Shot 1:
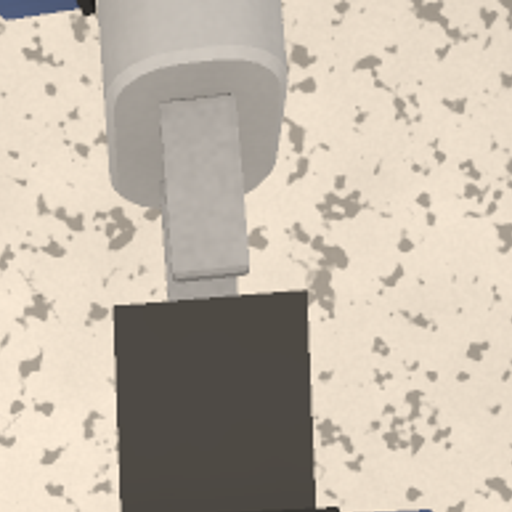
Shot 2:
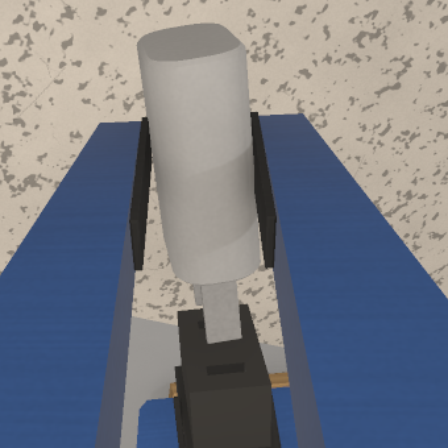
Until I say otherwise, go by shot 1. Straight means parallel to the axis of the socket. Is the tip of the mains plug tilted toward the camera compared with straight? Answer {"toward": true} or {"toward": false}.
{"toward": true}

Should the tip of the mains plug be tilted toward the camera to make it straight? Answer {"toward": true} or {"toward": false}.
{"toward": false}

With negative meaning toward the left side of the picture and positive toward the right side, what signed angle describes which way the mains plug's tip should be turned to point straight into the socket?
-2°

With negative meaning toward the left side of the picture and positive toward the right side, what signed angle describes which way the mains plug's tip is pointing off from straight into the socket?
+2°

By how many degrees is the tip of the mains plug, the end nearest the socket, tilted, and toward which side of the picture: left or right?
2° to the right

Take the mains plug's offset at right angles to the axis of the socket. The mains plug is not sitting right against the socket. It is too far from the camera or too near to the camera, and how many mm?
Too far from the camera, by 3.0 mm.
